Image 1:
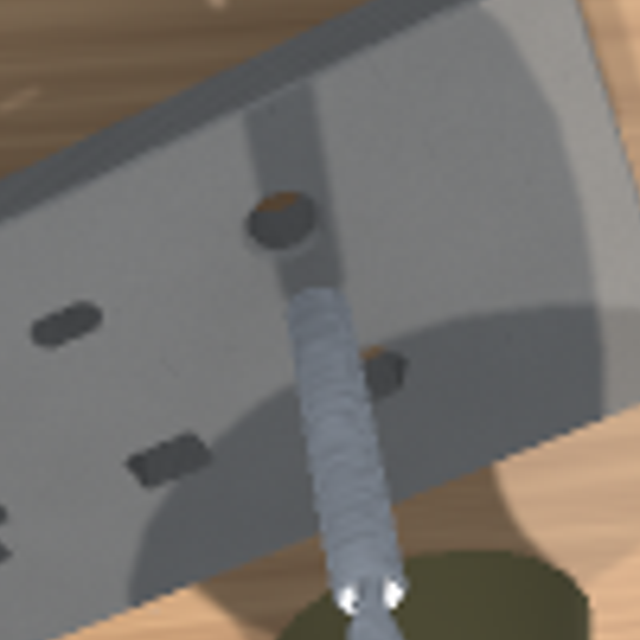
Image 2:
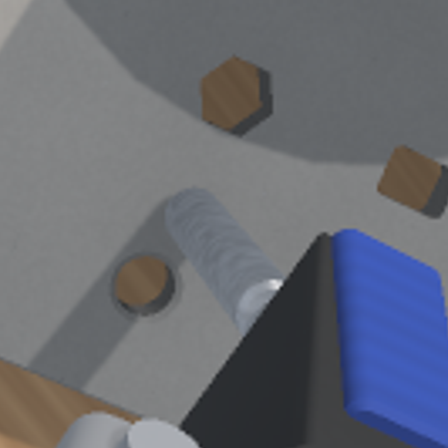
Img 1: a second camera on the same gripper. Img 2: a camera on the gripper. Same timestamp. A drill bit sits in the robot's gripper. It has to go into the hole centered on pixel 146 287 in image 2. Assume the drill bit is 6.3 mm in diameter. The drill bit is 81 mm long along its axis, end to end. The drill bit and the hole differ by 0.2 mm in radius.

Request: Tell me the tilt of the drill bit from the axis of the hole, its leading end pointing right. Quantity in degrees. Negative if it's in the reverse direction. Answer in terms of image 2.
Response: 0

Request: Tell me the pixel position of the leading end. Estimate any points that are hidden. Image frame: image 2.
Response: [192, 214]

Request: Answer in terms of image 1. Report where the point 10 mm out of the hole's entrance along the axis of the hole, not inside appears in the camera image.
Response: [301, 301]

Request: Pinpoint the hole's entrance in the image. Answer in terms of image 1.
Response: [283, 226]

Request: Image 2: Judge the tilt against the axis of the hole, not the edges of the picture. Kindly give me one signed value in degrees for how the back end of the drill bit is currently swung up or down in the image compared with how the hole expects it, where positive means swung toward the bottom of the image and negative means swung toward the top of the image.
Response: +4°

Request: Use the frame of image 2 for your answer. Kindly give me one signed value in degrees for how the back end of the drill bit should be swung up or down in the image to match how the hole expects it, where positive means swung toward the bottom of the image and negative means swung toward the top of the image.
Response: -4°

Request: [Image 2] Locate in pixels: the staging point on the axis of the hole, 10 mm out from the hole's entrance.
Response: [162, 308]

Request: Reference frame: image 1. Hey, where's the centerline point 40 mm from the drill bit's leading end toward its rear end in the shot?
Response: [376, 630]

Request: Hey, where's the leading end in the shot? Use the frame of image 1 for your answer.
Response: [317, 308]

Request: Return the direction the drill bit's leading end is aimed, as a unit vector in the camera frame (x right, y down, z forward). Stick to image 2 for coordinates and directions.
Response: [-0.20, -0.25, 0.95]

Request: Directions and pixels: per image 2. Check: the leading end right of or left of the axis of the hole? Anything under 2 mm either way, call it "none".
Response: right

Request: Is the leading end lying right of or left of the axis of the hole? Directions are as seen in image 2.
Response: right

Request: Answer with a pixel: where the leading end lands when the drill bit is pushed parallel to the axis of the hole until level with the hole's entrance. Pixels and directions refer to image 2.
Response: [189, 211]

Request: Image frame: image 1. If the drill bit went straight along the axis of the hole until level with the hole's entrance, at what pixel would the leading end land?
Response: [314, 295]

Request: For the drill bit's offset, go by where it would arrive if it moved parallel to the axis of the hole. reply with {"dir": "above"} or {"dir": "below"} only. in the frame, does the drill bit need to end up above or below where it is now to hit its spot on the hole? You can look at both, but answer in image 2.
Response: {"dir": "below"}

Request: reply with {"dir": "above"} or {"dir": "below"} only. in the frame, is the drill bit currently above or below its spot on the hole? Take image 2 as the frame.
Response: {"dir": "above"}

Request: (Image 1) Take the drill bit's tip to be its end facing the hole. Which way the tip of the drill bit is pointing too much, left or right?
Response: It points too much to the right.

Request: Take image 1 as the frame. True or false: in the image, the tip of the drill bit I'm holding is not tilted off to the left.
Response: True

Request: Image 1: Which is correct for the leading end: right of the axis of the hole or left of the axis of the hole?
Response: right

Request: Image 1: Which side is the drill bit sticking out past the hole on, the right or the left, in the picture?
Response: right
